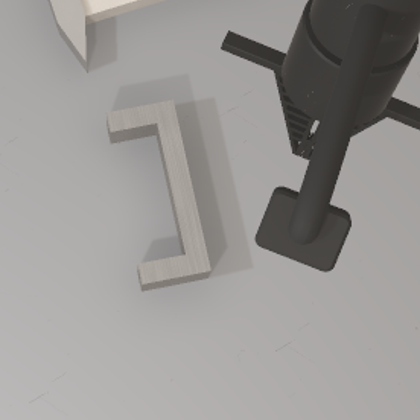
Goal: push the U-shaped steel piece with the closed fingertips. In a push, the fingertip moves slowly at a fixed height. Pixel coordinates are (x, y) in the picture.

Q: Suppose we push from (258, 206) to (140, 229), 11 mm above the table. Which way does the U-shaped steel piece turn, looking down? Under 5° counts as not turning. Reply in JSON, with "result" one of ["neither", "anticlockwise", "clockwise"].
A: {"result": "clockwise"}
